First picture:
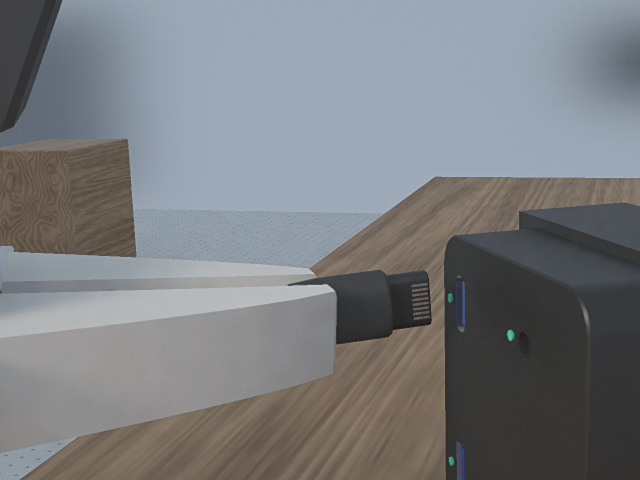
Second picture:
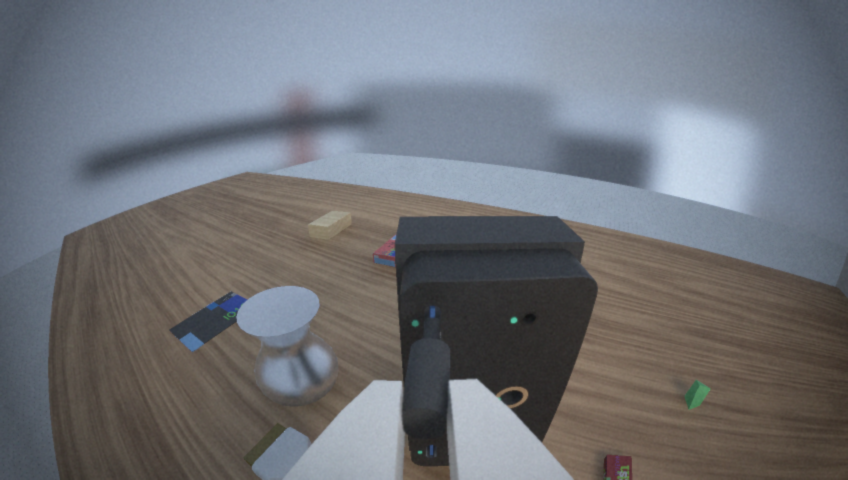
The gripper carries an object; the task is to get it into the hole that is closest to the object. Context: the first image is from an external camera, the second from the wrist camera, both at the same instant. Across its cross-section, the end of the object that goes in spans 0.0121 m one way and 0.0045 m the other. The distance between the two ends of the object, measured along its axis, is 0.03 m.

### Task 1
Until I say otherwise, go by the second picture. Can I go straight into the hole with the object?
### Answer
No. Swing the object's rear end 5° right and 3° closer to the camera, pivoting on its leading end. Shift the object 2.2 mm farther from the camera. Then guide it straight in.

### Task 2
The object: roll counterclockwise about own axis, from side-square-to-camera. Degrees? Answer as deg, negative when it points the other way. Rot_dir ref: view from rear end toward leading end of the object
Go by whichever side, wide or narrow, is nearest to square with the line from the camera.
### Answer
+4
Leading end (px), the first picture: (427, 297)
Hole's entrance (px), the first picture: (460, 303)
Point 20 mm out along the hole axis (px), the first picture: (373, 313)
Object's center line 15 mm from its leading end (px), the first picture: (360, 306)
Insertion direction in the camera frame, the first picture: [0.97, -0.08, 0.24]
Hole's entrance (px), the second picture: (432, 322)
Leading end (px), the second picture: (432, 333)
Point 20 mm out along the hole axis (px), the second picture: (434, 370)
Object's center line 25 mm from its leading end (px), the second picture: (425, 406)
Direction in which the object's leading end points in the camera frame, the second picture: [0.09, -0.45, 0.89]
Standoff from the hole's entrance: 7.5 mm
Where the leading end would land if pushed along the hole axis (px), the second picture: (432, 317)
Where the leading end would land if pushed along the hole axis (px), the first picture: (460, 294)

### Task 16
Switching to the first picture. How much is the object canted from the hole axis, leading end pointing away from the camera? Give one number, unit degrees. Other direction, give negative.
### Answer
-6

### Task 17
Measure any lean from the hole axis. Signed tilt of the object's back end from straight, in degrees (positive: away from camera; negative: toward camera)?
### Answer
+6°
